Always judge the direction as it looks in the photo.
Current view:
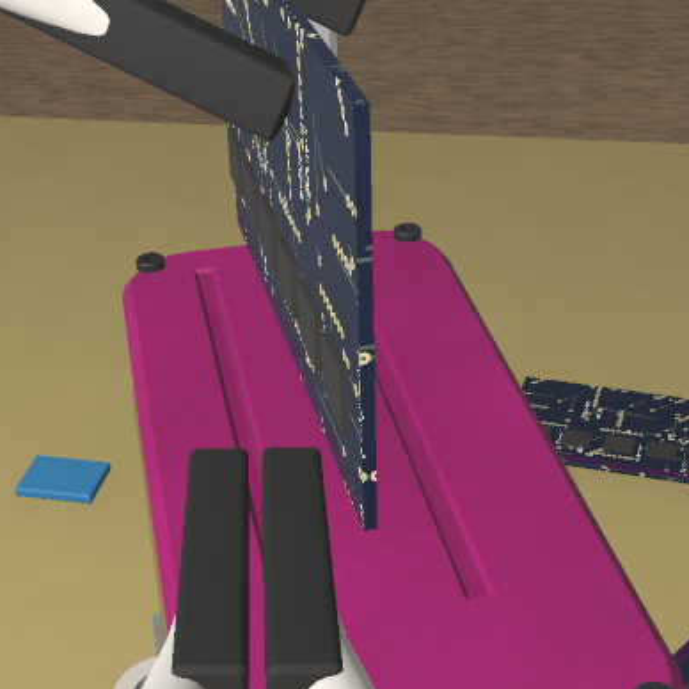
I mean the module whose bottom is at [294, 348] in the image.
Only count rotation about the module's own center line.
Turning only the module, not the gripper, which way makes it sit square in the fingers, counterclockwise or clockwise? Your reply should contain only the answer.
clockwise
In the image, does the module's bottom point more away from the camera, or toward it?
away
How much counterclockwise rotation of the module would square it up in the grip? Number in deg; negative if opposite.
-22
